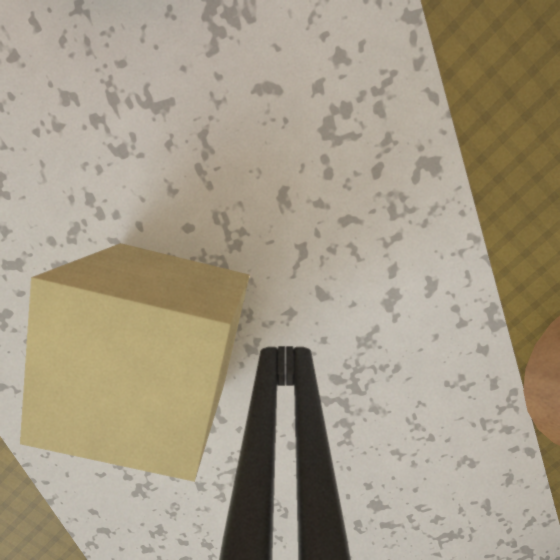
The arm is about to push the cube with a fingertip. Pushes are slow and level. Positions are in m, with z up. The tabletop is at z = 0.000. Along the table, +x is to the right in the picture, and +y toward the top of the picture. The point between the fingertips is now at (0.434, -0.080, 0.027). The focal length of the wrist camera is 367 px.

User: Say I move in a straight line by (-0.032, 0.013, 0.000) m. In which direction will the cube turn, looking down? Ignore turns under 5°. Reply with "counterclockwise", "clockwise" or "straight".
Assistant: counterclockwise

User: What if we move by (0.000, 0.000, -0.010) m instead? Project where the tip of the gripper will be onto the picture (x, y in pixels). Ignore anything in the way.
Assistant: (285, 339)

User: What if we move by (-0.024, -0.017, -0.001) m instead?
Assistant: (219, 392)
